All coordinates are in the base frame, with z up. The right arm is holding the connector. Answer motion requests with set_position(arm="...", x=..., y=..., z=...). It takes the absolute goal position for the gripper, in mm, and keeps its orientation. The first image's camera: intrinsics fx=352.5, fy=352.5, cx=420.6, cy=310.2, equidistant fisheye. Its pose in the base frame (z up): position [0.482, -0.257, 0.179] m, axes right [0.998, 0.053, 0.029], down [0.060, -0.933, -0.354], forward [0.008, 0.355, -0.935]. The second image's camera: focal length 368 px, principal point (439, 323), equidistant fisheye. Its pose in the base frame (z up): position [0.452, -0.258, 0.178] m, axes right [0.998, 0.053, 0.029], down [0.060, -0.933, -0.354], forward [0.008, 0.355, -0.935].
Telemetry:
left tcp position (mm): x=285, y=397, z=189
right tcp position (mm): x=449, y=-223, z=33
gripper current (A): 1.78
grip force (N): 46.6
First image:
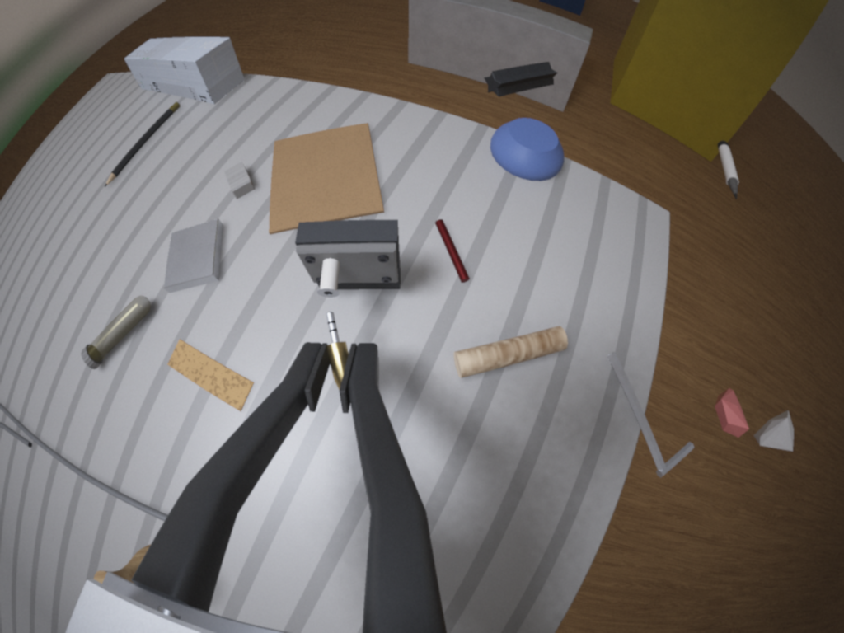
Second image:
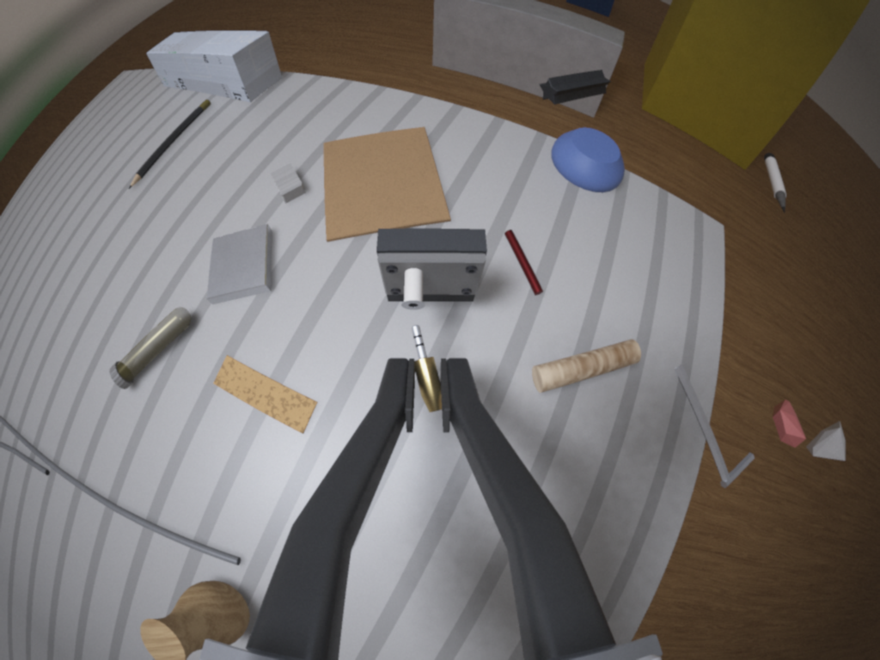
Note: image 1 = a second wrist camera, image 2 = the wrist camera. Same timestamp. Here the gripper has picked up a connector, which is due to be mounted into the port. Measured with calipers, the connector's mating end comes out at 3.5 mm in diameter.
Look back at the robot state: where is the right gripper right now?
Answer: x=449, y=-223, z=33
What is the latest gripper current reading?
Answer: 1.78 A
